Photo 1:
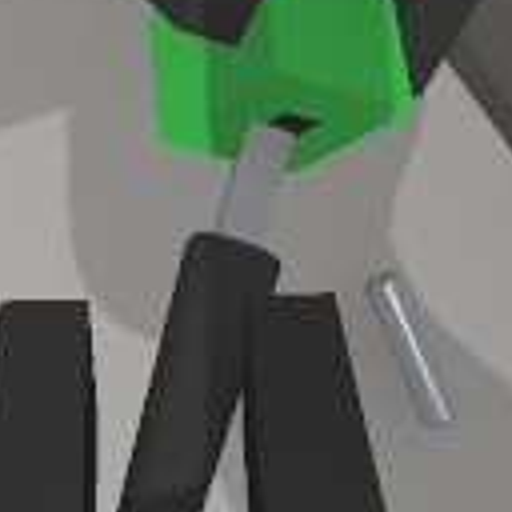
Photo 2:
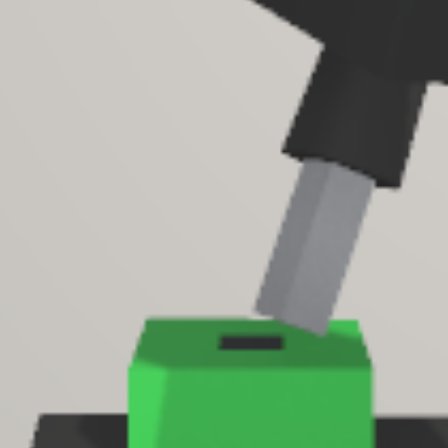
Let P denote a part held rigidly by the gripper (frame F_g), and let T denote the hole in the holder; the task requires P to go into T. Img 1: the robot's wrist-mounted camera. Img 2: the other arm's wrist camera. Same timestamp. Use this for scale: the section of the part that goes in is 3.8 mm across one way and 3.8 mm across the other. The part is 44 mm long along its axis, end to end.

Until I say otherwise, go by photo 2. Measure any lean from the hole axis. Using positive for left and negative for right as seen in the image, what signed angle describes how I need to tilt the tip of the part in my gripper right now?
-18°
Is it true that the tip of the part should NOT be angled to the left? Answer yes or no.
yes
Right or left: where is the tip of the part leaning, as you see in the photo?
left
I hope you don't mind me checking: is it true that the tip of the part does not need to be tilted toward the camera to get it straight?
Yes
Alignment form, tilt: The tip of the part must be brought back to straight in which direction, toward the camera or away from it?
The tip must be brought back 12° away from the camera.
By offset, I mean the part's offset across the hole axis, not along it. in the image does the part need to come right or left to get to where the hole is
left
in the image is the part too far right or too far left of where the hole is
too far right
